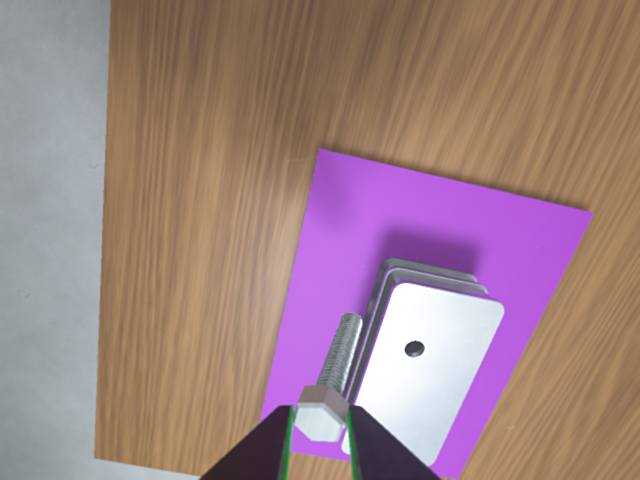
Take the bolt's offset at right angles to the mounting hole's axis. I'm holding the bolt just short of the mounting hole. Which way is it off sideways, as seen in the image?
Left.

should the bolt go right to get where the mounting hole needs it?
yes

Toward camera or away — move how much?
34 mm away from the camera.

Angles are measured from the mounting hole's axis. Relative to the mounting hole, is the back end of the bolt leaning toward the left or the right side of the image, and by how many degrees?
Toward the left side, 16 degrees

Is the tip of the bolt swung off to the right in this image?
Yes.

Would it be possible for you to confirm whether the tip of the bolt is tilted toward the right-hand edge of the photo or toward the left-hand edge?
It is tilted toward the right-hand edge.
